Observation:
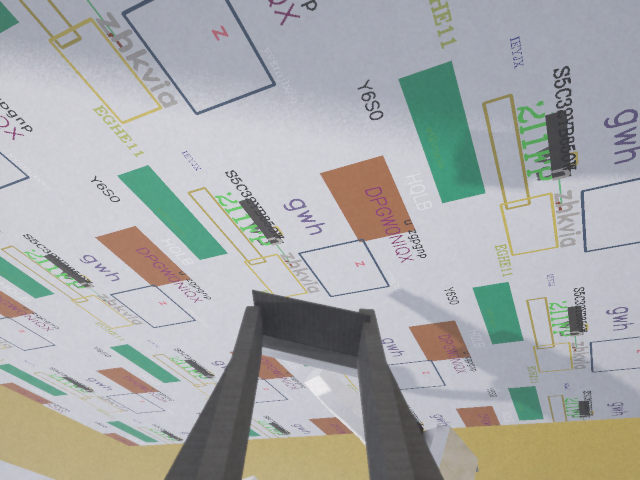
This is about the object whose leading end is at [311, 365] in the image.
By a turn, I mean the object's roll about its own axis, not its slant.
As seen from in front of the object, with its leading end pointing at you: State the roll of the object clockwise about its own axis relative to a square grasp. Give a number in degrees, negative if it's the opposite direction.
-15
